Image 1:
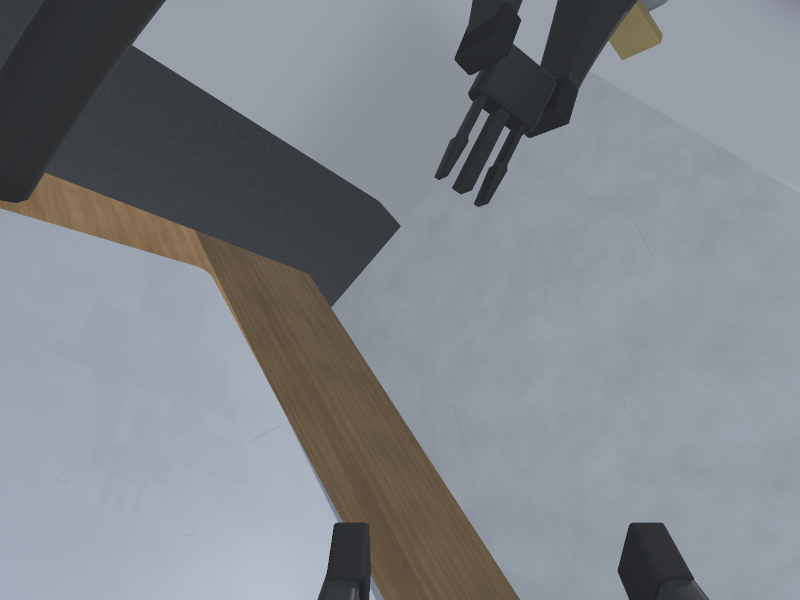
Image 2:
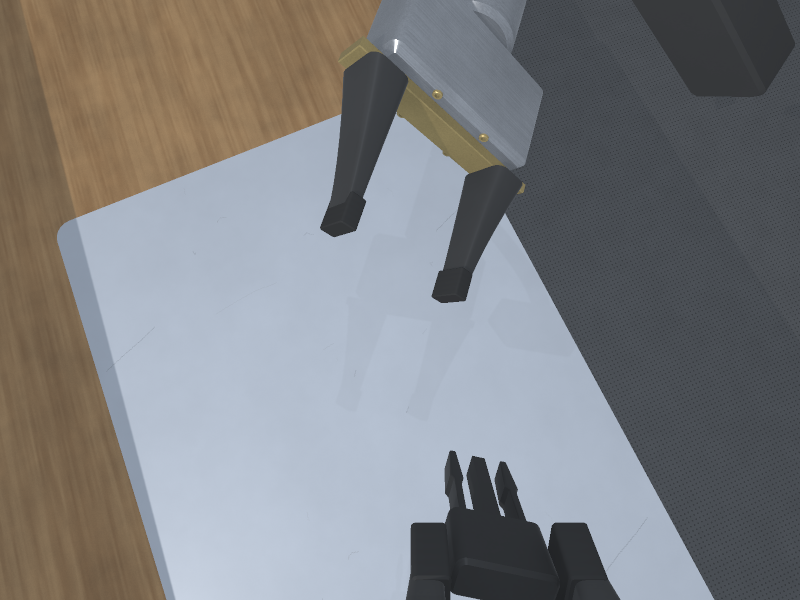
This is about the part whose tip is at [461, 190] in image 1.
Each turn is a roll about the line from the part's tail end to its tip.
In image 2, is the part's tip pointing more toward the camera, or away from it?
away

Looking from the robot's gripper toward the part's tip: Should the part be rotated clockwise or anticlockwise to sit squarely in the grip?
anticlockwise

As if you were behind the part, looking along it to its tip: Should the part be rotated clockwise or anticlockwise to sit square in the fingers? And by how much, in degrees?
anticlockwise, 13.4 deg

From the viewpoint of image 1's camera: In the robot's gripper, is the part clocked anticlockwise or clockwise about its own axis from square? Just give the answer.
anticlockwise
